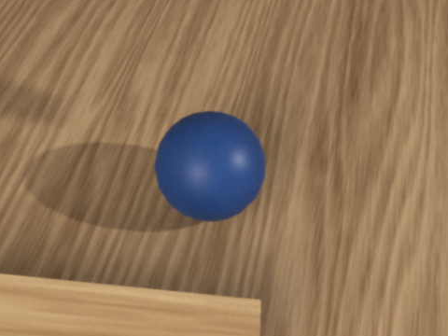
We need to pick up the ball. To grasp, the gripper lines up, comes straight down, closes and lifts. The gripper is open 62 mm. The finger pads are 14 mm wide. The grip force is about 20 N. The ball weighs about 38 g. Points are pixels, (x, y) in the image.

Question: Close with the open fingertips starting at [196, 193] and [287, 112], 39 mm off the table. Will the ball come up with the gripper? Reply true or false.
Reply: false
